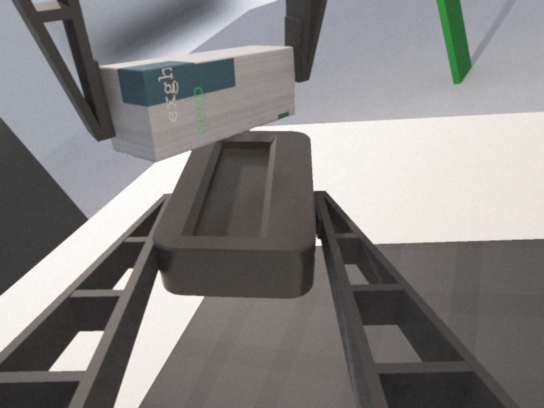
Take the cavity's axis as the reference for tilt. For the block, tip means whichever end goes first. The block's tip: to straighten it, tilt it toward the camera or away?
Away, by 9°.
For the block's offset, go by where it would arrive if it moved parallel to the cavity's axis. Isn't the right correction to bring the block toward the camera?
Yes
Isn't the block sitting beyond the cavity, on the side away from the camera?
Yes
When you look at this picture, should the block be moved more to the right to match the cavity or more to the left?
right
